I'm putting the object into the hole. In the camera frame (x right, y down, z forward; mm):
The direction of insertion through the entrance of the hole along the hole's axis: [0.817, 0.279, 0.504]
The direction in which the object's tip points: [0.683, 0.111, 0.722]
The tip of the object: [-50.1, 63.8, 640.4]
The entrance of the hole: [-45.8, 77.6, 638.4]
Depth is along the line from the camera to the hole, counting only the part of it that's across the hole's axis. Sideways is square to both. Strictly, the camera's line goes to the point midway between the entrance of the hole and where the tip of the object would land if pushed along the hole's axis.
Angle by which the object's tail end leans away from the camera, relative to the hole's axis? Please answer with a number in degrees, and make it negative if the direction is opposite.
-15.3

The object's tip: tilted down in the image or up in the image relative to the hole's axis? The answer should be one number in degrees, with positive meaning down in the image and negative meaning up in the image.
-8.9

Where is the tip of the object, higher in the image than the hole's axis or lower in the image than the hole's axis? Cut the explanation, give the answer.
Higher

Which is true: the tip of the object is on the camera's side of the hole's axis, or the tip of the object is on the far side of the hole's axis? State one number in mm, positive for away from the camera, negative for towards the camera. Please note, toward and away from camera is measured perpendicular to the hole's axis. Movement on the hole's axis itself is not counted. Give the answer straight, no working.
4.2
